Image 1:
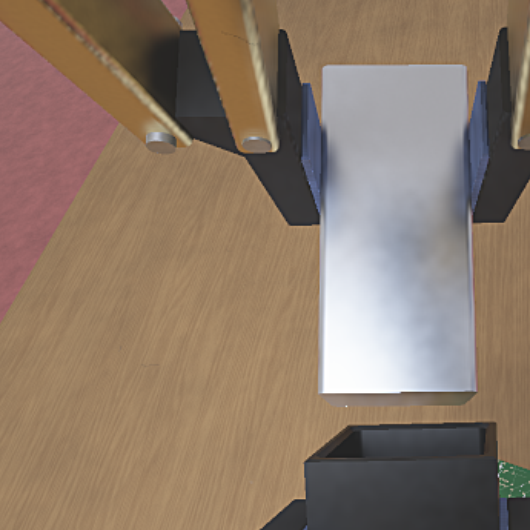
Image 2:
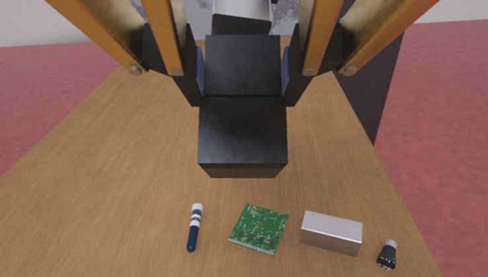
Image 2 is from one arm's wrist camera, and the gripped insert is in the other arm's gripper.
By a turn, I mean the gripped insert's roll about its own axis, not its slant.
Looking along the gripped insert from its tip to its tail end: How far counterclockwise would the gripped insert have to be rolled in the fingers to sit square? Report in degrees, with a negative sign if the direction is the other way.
+0.1
